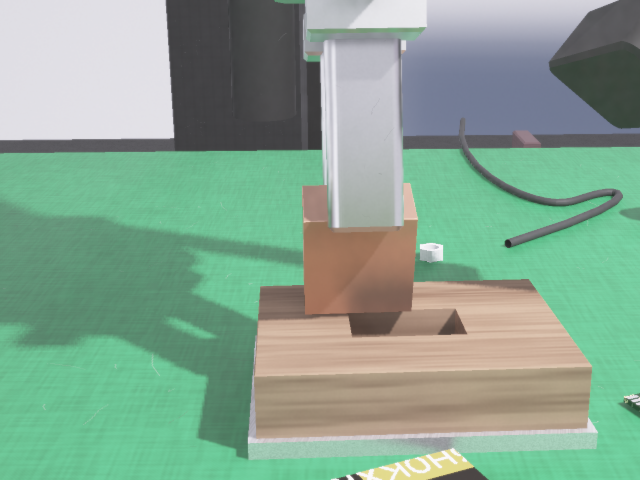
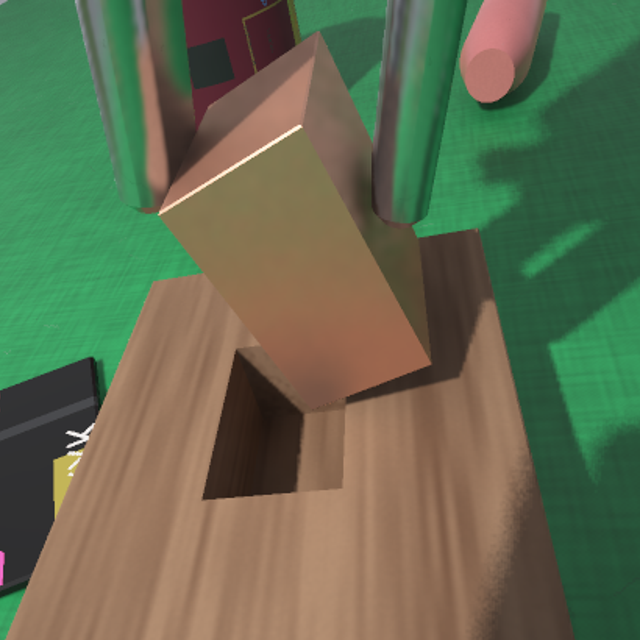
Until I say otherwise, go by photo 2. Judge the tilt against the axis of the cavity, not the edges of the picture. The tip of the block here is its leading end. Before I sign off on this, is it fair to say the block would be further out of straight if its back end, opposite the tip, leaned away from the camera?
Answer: Yes
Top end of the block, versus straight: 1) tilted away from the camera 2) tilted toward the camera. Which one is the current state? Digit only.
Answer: 1
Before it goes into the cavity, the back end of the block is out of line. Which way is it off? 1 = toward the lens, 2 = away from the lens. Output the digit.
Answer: 2
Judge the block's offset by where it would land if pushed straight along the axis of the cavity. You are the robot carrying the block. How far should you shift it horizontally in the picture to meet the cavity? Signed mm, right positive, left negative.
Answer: -16 mm
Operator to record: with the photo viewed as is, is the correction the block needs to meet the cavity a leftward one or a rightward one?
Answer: Leftward
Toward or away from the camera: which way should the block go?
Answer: Toward the camera
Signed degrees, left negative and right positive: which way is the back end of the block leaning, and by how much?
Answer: -18°
